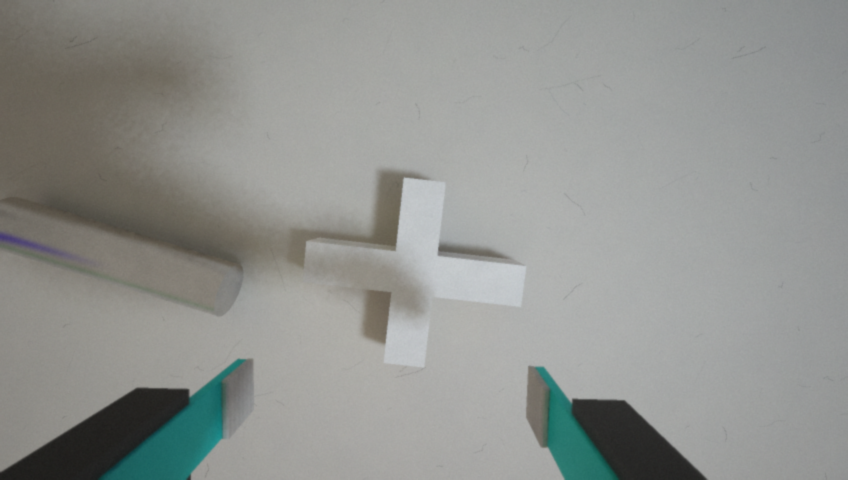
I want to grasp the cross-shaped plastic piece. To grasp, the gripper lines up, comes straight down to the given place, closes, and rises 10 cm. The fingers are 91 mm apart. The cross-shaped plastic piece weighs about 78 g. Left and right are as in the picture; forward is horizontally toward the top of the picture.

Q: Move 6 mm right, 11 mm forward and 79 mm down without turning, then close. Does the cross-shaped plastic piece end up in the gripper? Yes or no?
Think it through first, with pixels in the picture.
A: Open fingertips: (327, 299) and (501, 303)
Their height above the table: 9 mm
Way in: a finger hits the cross-shaped plastic piece at (511, 293).
Answer: No

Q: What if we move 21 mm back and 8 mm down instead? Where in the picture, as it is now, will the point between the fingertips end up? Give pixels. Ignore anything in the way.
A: (392, 436)

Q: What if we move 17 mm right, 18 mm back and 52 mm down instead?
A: (435, 377)

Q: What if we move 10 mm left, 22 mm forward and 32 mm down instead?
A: (371, 301)

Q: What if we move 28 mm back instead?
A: (390, 466)

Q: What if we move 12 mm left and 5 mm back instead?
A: (354, 401)

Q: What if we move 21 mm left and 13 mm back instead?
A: (328, 423)

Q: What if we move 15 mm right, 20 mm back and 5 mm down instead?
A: (433, 437)

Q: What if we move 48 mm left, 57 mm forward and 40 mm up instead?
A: (164, 219)
